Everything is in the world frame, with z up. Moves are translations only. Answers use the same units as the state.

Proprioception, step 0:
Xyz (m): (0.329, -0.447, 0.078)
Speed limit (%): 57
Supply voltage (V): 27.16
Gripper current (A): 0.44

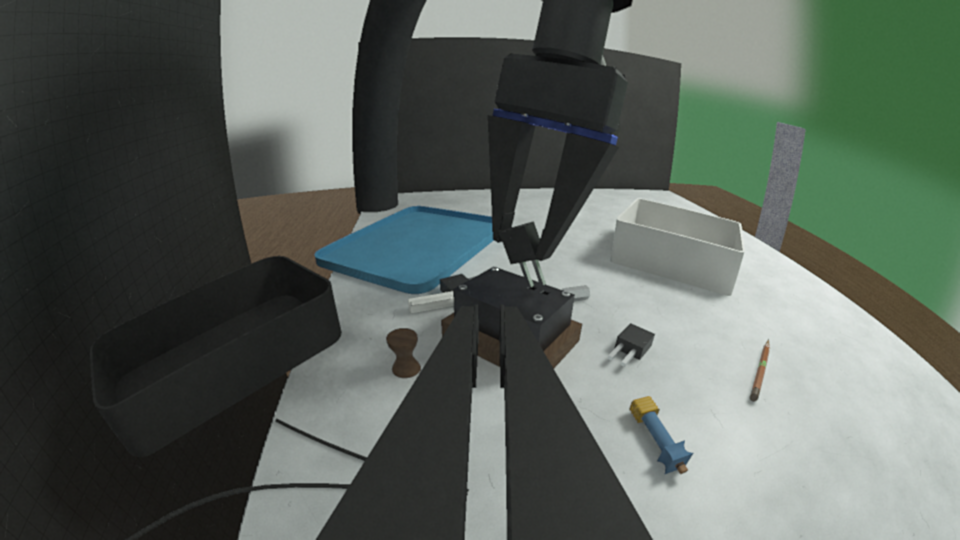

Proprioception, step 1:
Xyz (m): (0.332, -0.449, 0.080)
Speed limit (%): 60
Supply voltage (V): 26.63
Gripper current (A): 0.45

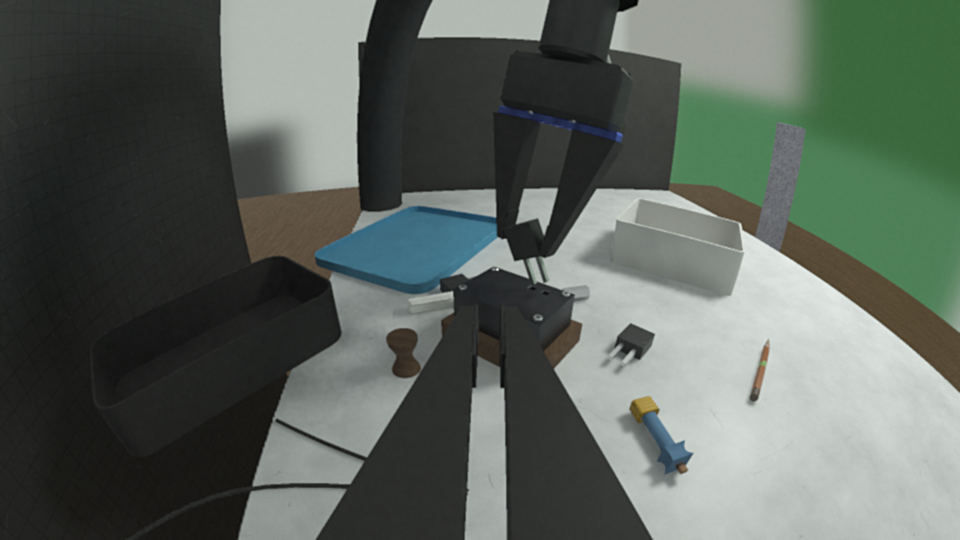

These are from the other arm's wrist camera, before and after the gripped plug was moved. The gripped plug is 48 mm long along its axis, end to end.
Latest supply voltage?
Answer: 26.63 V
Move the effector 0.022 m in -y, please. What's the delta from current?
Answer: (0.000, -0.022, 0.000)
